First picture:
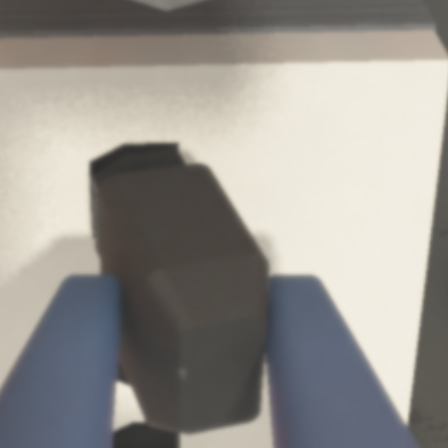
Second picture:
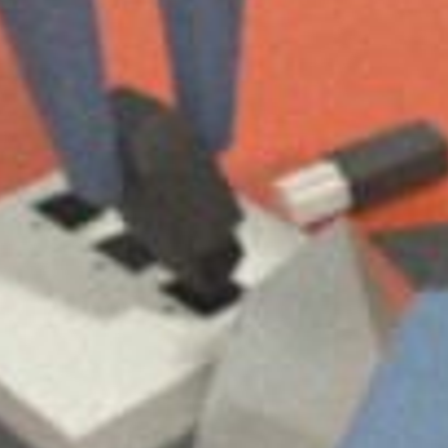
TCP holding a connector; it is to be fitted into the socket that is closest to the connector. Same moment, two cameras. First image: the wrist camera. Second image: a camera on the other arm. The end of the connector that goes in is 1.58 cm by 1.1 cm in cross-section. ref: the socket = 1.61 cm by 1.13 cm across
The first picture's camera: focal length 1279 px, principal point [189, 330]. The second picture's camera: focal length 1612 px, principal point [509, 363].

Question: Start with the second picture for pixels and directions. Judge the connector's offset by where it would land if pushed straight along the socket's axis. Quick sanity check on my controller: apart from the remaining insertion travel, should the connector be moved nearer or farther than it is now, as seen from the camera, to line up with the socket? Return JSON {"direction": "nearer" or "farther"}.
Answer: {"direction": "farther"}

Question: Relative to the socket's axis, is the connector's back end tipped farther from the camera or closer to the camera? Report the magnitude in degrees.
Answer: 3° closer

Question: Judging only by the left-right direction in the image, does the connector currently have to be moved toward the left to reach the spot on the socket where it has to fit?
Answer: Yes

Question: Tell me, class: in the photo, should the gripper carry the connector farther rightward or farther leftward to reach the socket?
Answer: It should carry it farther leftward.

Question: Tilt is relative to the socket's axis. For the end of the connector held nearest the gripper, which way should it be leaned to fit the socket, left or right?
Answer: right
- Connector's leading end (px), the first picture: [134, 205]
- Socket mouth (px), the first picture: [134, 199]
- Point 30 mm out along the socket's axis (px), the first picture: [139, 322]
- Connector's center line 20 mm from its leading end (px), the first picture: [180, 295]
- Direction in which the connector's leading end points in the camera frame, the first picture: [-0.30, -0.60, 0.75]
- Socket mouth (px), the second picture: [206, 291]
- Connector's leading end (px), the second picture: [208, 263]
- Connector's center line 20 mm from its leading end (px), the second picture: [161, 179]
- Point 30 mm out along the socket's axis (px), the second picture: [175, 148]
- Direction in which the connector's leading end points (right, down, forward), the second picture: [0.29, 0.69, 0.66]
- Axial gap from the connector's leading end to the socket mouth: 7 mm
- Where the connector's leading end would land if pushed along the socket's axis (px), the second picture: [215, 296]
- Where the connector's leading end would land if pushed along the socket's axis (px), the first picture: [133, 179]

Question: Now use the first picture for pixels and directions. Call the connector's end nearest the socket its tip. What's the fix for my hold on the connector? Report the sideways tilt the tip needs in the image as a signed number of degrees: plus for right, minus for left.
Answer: 14°

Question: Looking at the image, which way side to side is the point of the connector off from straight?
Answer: Left

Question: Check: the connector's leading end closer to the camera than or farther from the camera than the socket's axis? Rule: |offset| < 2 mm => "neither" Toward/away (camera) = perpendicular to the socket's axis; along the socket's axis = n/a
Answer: Closer
